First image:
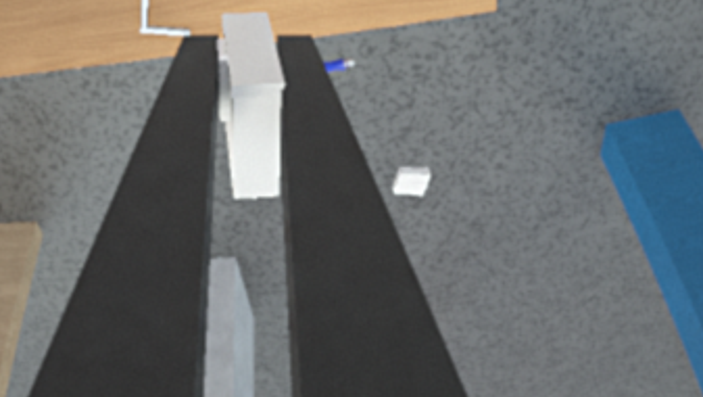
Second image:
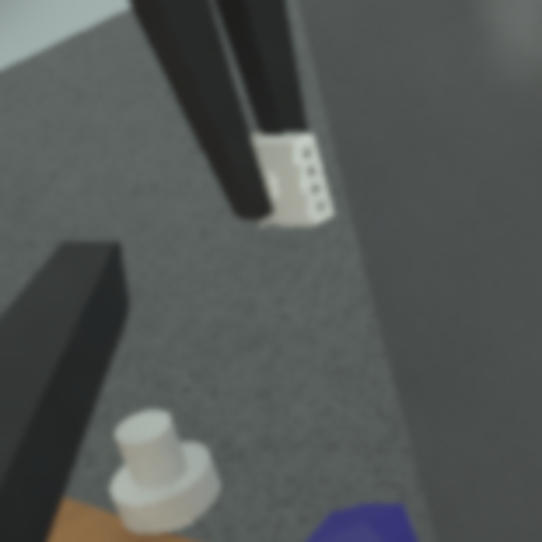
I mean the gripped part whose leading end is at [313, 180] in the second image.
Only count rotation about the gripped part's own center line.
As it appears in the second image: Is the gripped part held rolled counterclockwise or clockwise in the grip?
clockwise
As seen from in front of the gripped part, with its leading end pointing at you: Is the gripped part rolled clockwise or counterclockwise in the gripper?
clockwise
